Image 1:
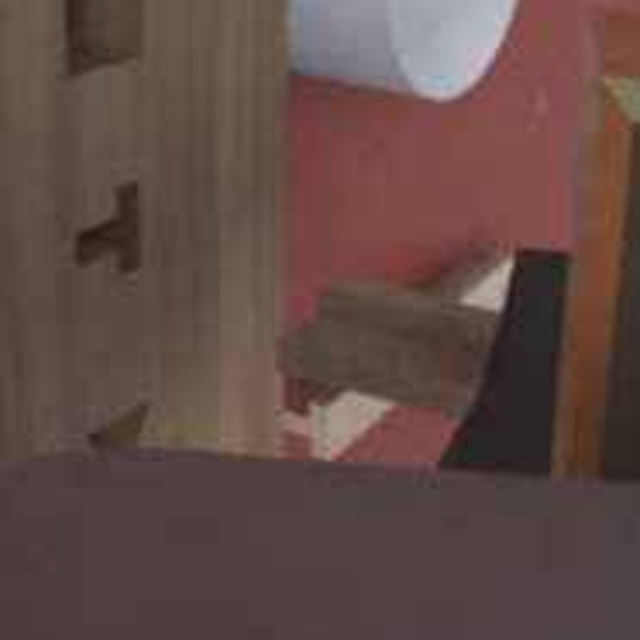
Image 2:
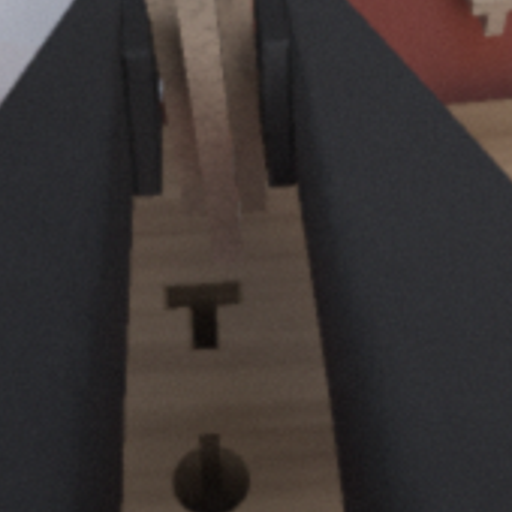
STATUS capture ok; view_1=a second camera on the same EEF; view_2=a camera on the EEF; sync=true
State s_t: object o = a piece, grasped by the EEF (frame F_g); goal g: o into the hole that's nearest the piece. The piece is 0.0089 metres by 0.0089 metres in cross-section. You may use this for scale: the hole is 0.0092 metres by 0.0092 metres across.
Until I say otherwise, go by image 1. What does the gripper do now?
Move the piece 0.004 m up in the image. Then push it straight in.
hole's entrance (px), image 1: (110, 238)
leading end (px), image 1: (306, 337)
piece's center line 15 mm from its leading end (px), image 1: (458, 375)
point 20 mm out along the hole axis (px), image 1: (281, 286)
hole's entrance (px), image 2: (203, 314)
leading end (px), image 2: (226, 227)
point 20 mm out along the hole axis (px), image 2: (196, 234)
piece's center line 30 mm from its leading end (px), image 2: (205, 56)
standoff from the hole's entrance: 0.024 m
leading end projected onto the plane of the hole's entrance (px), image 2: (231, 324)
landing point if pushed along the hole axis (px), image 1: (101, 275)
